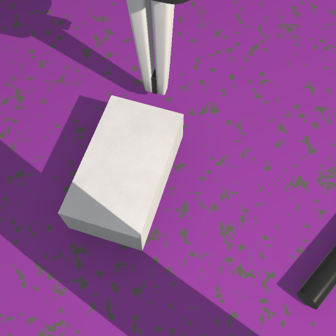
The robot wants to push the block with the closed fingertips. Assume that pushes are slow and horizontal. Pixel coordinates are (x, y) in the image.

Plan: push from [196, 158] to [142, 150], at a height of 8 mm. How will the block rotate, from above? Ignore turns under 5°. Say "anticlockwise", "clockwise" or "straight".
anticlockwise
